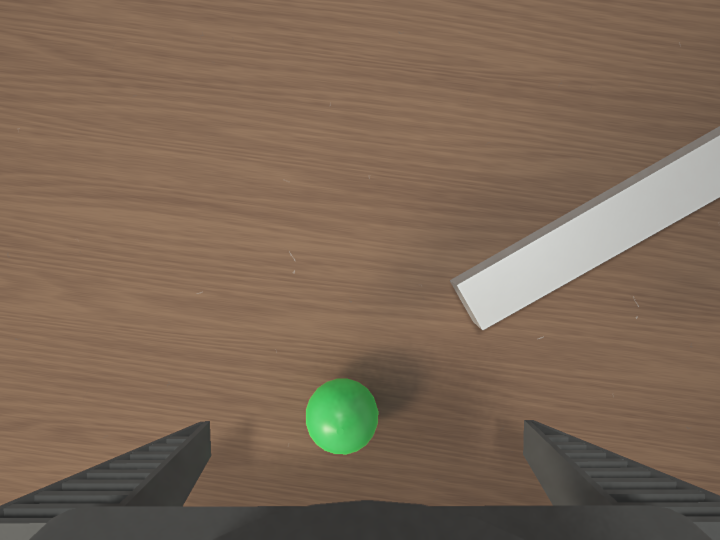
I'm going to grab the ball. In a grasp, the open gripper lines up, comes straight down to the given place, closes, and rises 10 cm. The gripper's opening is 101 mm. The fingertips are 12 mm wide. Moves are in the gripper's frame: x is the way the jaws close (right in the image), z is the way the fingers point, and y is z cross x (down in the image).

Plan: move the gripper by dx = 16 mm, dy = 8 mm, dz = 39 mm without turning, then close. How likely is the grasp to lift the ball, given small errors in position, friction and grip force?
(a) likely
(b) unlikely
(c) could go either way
c

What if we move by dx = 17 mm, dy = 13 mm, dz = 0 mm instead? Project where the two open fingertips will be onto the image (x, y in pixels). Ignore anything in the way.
(264, 477) and (575, 476)

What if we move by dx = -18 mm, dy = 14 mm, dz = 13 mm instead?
(174, 461) and (459, 460)

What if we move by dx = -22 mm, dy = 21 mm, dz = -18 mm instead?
(117, 538) and (467, 537)
